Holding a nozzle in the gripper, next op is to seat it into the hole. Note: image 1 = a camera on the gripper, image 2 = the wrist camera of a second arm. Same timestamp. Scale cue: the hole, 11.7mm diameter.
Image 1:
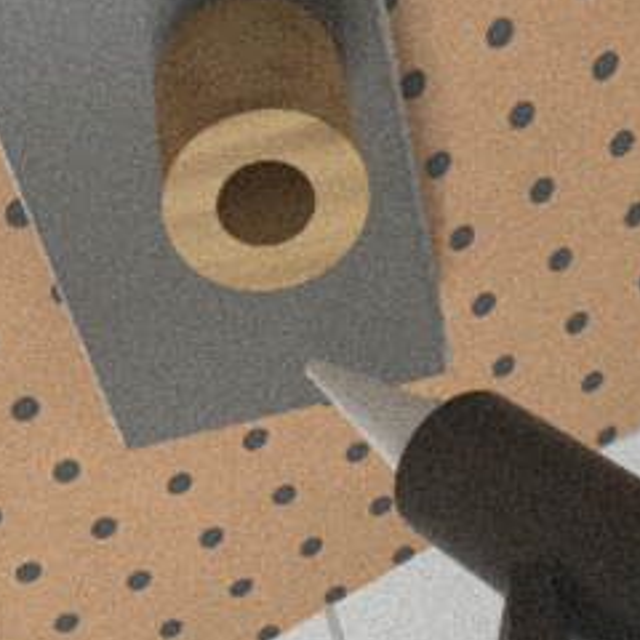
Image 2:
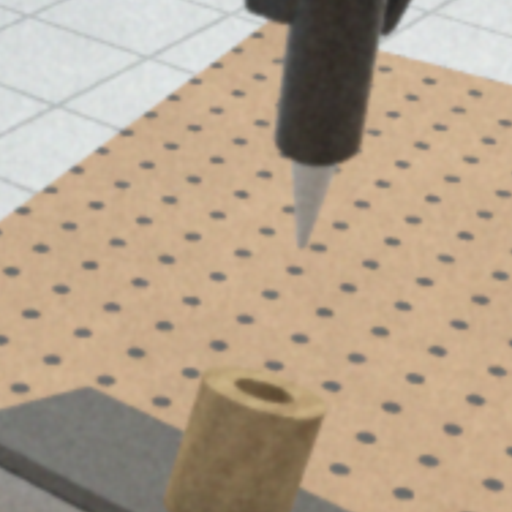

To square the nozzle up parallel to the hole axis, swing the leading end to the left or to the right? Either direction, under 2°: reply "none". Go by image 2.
left
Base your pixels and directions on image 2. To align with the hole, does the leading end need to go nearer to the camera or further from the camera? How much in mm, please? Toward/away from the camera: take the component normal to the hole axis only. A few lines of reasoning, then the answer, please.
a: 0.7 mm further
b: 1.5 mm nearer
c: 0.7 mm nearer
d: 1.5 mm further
Image 2: leading end at (301, 245), hole at (264, 391)
Image 1: leading end at (312, 366), hole at (266, 204)
Let g be the gap along the axis, d the offset away from image 2's camera, and s the offset to the right in image 2
s ≈ -1.9 mm
In image 2 it looks 27.4 mm out along the axis: 0.95 g + 0.3 d = 27.4
In image 1 it looks 2.2 mm across the axis (right is positive): -0.87 d - 0.49 s = 2.2
Solving: g = 29.3 mm, d = -1.5 mm
Final answer: d
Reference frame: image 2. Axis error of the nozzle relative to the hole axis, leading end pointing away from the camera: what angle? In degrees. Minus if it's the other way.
29
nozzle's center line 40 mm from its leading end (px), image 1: (571, 539)
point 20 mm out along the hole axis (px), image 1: (281, 308)
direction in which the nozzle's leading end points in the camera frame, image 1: [-0.52, -0.49, 0.70]
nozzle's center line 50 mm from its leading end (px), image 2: (336, 13)
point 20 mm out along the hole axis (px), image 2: (296, 293)
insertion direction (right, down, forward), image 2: [-0.22, 0.89, 0.39]
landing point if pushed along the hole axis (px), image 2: (253, 390)
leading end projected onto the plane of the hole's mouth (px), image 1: (285, 208)
